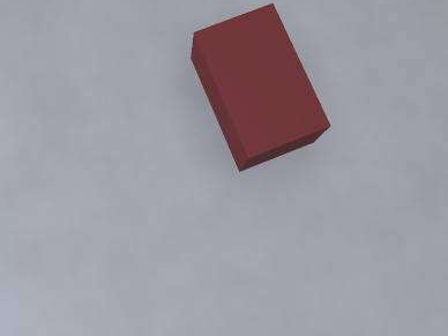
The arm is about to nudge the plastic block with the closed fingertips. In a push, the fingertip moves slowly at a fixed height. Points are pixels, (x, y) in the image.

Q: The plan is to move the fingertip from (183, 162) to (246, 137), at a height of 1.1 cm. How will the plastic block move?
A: It slides, and turns counterclockwise by about 25° (seen from above).

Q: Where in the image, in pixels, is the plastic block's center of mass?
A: (255, 89)

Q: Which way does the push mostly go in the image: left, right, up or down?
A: right
